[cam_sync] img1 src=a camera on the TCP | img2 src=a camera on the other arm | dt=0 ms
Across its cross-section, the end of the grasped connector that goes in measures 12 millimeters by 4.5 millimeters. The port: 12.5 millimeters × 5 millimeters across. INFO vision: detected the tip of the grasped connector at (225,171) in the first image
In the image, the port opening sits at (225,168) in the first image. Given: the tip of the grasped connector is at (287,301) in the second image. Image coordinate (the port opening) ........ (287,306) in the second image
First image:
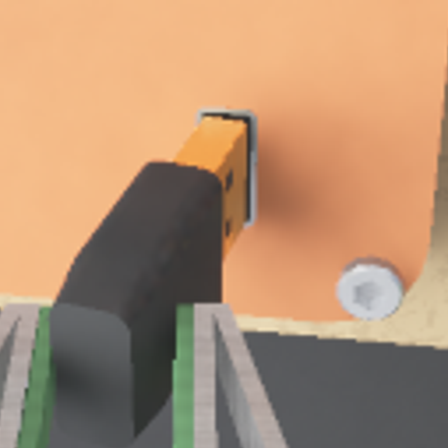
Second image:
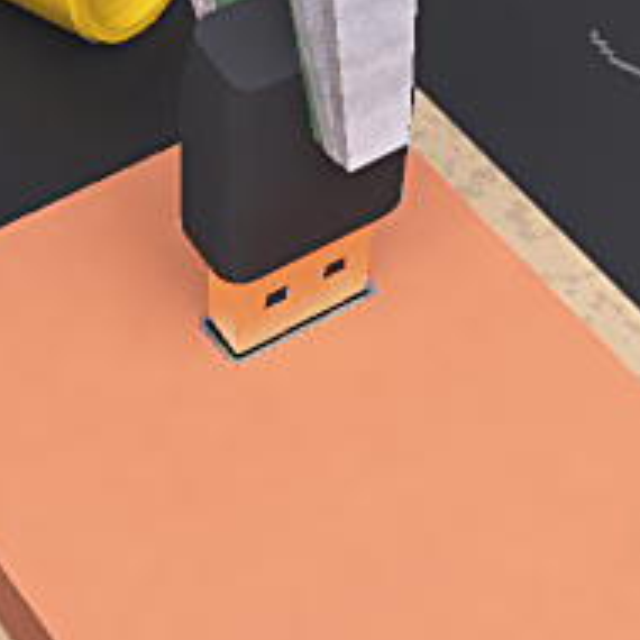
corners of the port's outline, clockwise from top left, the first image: (201,111), (252,114), (249,222), (200,219)
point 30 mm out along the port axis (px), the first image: (179,356)
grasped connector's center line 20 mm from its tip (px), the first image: (153,282)
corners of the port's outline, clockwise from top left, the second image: (202,321), (337,253), (371,291), (236,361)
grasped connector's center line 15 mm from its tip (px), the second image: (293,188)
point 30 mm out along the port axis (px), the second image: (253,7)
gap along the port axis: 0.6 mm
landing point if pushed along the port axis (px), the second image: (287,306)
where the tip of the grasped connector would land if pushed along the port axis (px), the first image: (225,168)
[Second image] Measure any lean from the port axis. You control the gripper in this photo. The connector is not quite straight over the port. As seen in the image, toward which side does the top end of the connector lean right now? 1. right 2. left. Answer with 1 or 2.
1
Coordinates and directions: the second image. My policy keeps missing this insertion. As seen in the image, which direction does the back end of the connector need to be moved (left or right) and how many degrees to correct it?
Left, 5 degrees
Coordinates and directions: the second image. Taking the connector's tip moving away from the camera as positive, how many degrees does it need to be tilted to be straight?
-10°
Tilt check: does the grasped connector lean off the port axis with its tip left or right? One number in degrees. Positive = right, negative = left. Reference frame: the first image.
11
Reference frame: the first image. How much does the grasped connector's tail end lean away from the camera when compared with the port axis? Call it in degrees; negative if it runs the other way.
2
